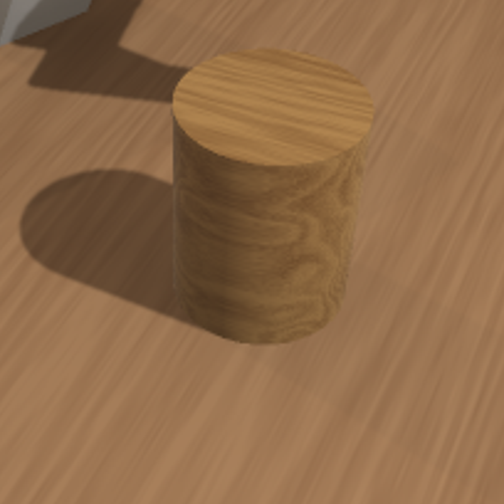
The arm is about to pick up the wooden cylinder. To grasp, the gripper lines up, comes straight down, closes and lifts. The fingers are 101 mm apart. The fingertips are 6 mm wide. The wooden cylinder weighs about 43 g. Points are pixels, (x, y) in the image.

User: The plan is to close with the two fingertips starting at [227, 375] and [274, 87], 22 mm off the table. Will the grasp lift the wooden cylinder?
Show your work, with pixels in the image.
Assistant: Way in: clear.
The fingers overlap it by 29 mm from their tips.
Width at the pads: 41 mm
Once gripped, the pads press on it head-on.
Weight: about 43 g
Center of mass: [265, 199], 3 mm horizontally from the middle of where it's gripped
The pads can hold that.
Answer: Yes.
